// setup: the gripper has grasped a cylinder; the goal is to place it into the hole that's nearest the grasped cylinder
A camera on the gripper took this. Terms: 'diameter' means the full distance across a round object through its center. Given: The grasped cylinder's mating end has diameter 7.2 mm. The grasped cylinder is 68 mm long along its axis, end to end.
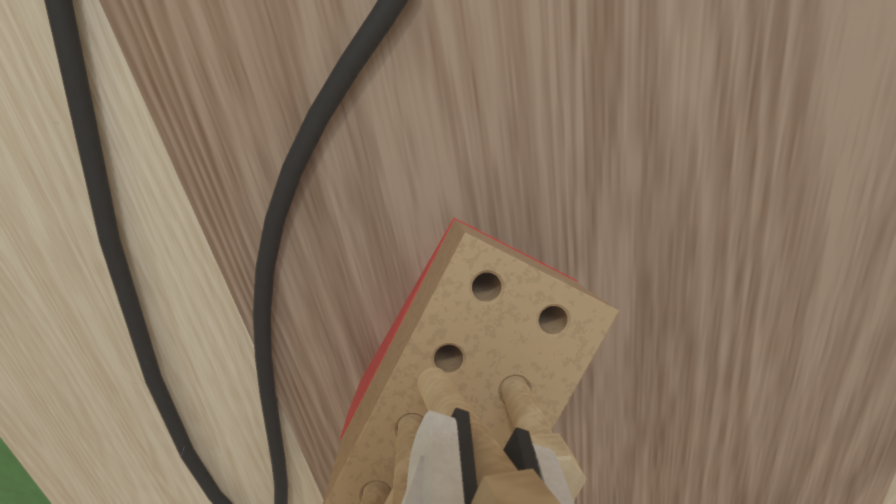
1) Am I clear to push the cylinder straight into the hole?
Not yet. Swing the cylinder's tail end 8 degrees to the left and 8 degrees further from the camera, pivoting on its tip. Shift the cylinder 5 mm to the right. Then slide it straight in.

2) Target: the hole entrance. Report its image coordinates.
x=448, y=359

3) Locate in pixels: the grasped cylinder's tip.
x=432, y=382

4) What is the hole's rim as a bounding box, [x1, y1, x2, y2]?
[434, 345, 463, 373]

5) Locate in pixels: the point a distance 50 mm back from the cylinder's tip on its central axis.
x=488, y=478

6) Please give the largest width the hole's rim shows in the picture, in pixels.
30 px

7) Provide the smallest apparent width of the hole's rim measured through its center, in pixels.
28 px

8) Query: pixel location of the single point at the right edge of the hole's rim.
x=463, y=357

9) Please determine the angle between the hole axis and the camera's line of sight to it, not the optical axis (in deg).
21 degrees

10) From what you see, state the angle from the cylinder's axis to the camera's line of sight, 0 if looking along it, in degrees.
17 degrees

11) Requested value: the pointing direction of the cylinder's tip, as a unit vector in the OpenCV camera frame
[-0.18, 0.01, 0.98]

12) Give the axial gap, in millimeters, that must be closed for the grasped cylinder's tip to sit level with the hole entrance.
12 mm
